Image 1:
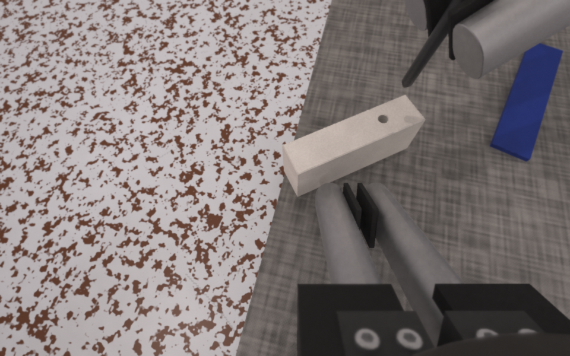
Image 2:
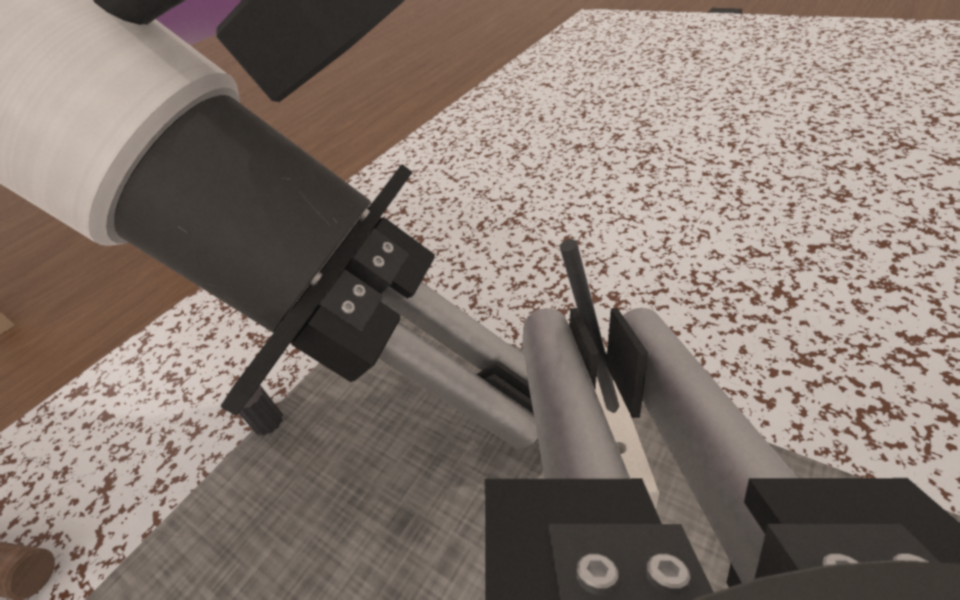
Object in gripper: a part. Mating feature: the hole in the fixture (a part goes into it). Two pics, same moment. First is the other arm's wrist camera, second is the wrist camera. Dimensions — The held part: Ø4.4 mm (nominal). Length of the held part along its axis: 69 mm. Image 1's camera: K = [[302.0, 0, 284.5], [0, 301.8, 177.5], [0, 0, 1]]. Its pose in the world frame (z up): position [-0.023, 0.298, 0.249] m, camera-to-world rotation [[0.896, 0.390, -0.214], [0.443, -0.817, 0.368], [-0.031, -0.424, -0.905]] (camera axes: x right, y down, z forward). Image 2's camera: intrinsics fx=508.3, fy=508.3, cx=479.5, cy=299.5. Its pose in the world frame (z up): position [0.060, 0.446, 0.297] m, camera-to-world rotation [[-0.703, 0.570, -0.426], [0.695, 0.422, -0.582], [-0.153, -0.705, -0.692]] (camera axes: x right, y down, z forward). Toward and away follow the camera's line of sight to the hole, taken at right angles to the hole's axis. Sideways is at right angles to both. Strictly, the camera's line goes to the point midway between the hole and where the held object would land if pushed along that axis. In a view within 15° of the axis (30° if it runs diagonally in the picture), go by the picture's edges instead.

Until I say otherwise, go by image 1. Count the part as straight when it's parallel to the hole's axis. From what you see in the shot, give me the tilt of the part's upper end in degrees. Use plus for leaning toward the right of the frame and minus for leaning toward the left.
5°
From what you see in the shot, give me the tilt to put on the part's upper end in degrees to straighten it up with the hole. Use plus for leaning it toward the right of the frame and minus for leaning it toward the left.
-5°
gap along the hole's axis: 25.5 mm
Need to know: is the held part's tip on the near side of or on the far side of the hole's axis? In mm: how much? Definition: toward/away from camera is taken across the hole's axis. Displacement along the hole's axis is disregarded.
near side, 1.4 mm
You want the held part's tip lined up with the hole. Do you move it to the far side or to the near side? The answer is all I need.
far side
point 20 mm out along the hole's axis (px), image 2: (621, 416)
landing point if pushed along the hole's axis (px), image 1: (387, 122)
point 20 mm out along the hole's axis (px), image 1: (395, 90)
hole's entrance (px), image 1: (383, 118)
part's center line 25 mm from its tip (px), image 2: (600, 361)
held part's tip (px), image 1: (404, 85)
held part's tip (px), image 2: (613, 410)
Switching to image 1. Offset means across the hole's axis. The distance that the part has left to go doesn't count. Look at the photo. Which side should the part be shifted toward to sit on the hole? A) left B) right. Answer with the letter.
A
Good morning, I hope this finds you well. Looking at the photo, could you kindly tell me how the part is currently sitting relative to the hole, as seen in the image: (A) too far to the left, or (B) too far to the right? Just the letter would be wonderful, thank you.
B
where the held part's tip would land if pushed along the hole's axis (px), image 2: (611, 450)
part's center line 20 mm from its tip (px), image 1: (426, 53)
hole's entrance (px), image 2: (619, 447)
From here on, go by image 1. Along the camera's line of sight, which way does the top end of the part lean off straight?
Toward the camera
